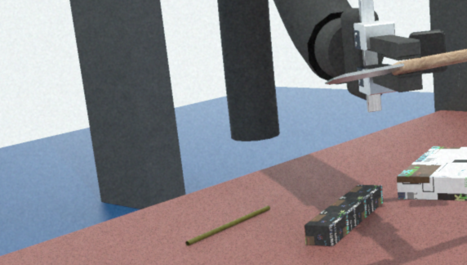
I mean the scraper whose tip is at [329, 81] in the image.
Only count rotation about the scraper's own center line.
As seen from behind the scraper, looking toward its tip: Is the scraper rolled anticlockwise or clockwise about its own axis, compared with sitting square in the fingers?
clockwise
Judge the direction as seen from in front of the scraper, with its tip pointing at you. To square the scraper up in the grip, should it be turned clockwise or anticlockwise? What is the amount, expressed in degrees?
clockwise, 19°
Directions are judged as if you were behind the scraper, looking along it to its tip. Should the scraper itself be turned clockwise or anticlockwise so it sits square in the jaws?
anticlockwise
